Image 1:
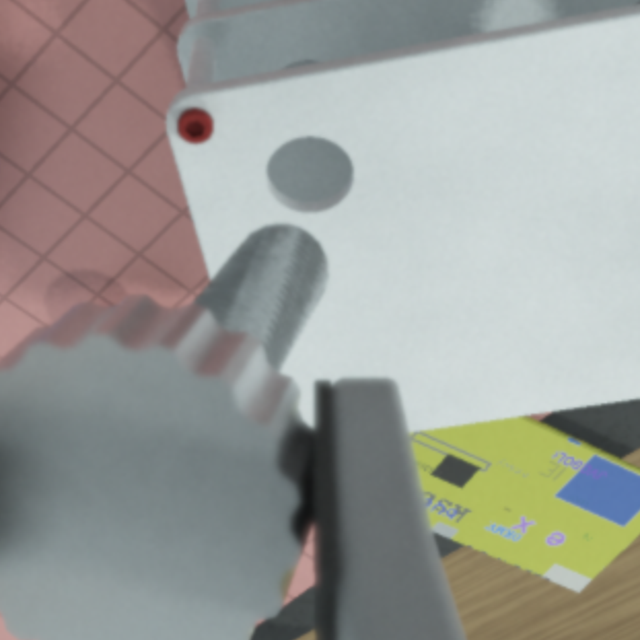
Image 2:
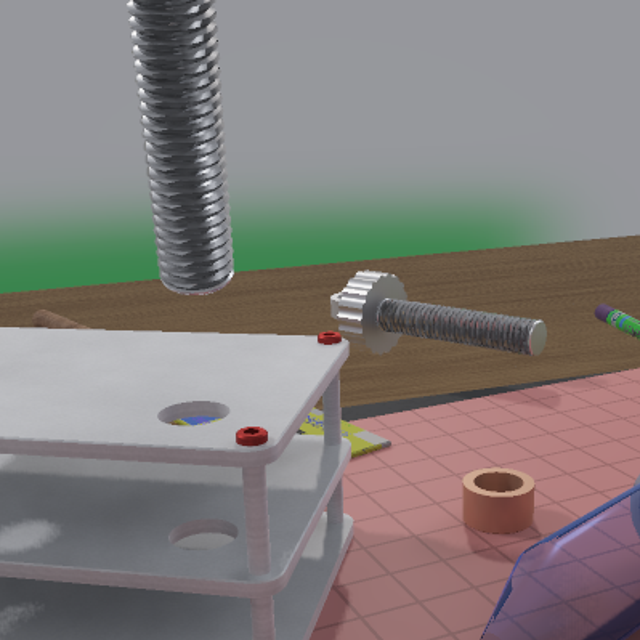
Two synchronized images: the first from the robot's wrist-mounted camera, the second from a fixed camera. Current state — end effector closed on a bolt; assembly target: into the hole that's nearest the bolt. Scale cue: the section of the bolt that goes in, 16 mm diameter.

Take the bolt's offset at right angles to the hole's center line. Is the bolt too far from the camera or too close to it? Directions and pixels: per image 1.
Too close to the camera, by 1.8 mm.
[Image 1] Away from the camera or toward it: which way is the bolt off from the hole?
toward
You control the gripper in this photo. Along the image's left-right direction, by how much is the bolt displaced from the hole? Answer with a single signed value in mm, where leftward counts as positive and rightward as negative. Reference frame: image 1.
+4.7 mm
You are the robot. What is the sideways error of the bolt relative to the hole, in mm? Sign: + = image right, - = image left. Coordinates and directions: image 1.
-4.7 mm
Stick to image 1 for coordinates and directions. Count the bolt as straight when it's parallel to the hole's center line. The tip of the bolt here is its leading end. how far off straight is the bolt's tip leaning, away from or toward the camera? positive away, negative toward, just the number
+19°
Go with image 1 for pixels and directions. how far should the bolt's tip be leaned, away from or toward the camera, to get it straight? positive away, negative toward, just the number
-19°
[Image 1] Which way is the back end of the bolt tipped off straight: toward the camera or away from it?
The back end is tipped toward the camera.
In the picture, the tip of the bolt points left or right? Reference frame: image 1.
right
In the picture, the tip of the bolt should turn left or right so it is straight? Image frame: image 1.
left
